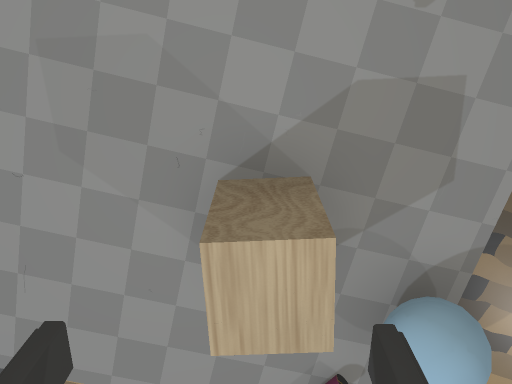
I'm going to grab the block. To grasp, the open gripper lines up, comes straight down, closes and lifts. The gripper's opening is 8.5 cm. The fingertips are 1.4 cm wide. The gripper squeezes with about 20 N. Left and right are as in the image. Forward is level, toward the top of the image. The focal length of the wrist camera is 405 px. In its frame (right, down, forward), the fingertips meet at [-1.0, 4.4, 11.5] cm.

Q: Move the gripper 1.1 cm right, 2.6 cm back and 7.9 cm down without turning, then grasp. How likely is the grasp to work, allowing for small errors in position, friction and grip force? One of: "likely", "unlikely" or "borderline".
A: likely

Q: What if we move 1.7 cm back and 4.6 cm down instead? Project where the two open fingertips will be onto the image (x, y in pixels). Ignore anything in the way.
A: [126, 299] and [336, 301]

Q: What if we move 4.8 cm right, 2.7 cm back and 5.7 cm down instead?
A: [246, 306] and [440, 307]
